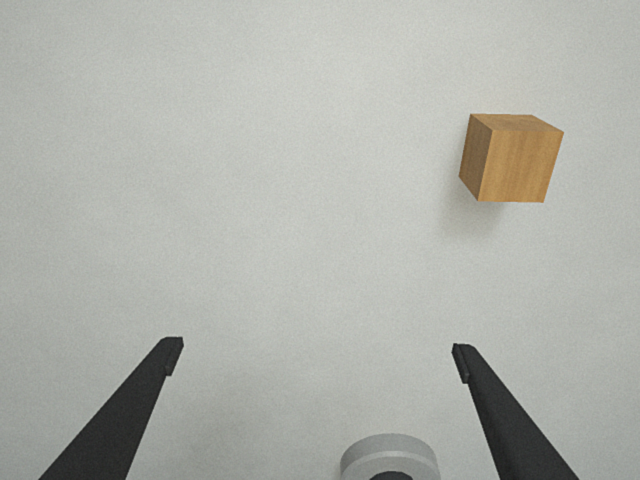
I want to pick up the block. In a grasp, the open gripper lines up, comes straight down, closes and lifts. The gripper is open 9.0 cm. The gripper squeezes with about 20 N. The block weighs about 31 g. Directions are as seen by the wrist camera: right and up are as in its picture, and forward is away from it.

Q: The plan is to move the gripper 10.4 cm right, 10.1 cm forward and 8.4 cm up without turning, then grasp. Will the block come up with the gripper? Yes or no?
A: Yes

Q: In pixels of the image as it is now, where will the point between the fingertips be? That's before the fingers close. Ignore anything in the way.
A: (500, 153)

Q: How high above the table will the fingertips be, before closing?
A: 1.0 cm
